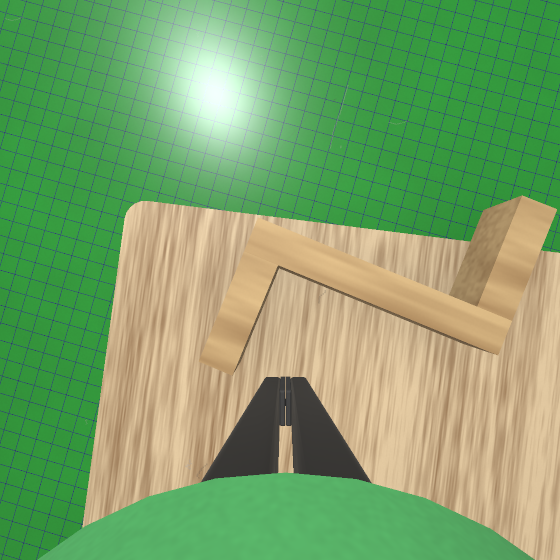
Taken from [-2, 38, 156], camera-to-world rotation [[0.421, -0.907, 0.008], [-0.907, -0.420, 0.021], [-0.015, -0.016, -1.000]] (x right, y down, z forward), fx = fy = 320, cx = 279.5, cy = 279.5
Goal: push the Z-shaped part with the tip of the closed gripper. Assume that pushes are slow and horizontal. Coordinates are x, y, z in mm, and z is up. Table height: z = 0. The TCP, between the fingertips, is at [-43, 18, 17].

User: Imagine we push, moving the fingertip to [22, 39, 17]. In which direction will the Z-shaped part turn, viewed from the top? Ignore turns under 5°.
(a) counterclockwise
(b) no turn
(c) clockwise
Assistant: c

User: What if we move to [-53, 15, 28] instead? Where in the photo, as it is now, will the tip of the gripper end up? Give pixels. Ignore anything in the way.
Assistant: [282, 427]

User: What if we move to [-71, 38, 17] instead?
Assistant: [217, 430]

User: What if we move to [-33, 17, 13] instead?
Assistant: [299, 368]
